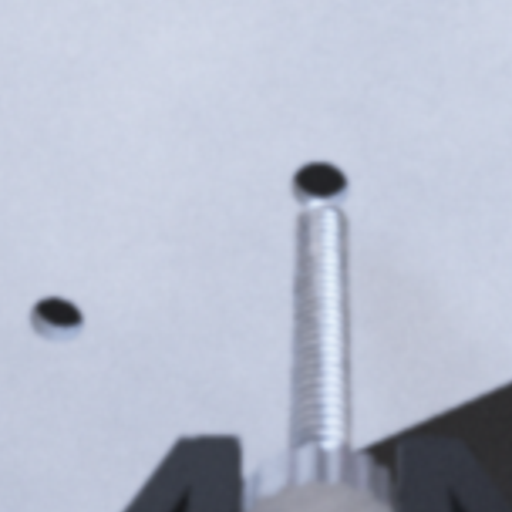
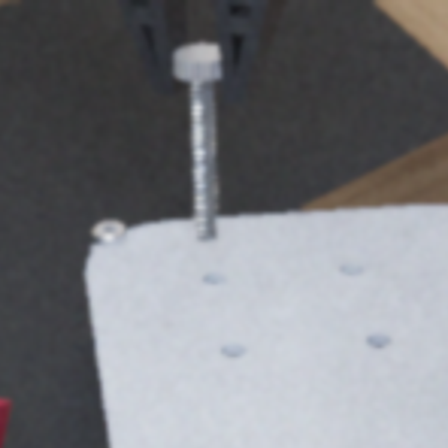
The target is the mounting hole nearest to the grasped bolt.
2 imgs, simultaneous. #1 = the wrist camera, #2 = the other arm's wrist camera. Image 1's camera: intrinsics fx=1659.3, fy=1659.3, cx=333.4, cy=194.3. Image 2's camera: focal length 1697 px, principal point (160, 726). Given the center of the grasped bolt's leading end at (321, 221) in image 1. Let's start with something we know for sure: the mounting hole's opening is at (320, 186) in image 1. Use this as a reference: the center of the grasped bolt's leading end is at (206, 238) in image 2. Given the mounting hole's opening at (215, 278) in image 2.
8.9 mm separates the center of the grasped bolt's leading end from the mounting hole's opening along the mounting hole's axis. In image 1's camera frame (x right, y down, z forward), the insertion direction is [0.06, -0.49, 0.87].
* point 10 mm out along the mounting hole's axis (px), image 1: (311, 253)
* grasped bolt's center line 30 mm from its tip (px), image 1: (319, 508)
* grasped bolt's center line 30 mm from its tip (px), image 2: (201, 70)
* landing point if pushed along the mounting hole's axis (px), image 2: (206, 283)
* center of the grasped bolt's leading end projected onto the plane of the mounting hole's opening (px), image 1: (329, 163)
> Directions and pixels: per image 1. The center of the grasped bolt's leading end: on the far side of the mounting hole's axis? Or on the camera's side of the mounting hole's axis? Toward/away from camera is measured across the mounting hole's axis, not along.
camera's side
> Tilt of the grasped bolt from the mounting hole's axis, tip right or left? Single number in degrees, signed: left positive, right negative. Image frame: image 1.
4
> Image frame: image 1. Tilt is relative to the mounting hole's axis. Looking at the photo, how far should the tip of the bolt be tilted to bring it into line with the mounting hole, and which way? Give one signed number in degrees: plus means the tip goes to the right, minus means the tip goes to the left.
4°
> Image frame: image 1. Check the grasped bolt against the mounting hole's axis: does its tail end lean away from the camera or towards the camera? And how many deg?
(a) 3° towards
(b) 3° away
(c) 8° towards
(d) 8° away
b
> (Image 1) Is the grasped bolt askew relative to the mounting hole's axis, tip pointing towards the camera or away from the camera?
towards
